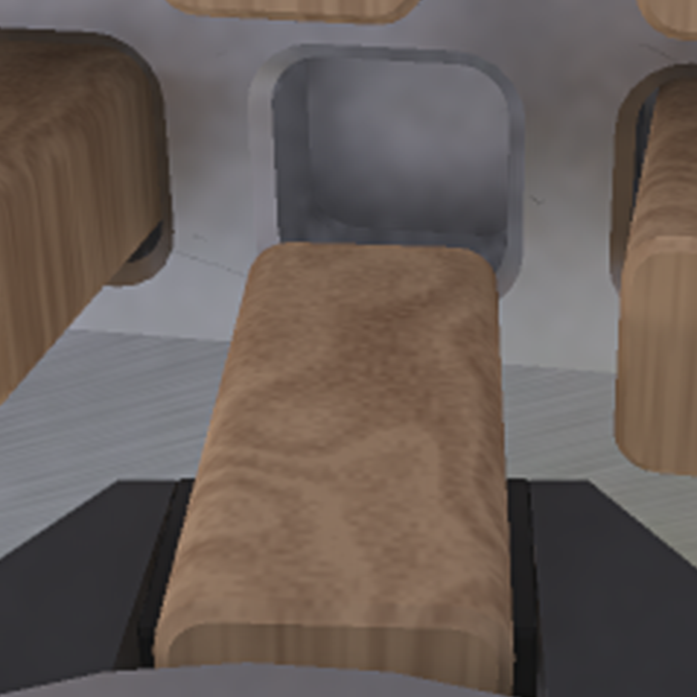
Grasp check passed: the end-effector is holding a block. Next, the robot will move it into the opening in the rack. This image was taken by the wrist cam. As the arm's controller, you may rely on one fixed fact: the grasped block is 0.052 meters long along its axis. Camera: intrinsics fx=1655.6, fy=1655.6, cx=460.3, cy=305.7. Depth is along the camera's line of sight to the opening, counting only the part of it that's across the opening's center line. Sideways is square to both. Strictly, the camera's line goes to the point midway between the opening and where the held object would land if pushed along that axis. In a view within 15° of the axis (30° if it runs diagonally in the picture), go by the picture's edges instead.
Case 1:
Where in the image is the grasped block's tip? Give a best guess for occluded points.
[372, 350]

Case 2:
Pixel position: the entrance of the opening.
[386, 182]

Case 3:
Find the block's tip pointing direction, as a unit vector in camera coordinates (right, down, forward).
[0.00, -0.46, 0.89]

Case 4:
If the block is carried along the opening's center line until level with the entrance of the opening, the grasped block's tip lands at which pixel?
[427, 234]

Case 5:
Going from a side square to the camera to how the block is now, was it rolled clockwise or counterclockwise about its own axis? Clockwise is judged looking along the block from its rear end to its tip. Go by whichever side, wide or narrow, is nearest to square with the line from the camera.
Counterclockwise

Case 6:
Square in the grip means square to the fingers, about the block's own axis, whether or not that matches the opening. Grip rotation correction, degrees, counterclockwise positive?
+2.0°

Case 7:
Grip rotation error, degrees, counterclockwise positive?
-2.0°

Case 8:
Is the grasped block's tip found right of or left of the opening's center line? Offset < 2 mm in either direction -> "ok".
Right

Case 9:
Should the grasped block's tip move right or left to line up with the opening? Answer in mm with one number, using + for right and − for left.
-6.4

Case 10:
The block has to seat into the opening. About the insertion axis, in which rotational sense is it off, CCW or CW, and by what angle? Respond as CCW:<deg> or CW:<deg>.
CW:2.0

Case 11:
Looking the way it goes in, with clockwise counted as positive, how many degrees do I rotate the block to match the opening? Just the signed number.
-2.0

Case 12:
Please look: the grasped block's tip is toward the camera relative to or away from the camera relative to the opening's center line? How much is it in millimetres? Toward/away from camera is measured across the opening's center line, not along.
Away, 3.1 mm

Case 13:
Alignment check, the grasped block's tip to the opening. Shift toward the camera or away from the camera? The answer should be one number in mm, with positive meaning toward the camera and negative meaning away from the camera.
3.1
